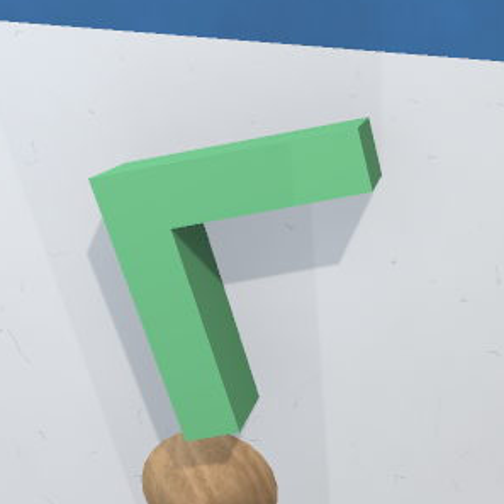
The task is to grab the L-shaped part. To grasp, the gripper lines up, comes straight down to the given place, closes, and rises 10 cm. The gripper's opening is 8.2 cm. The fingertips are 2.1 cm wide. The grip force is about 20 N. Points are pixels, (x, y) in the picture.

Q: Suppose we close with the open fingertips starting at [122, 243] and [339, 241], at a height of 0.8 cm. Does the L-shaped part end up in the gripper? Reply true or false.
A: true
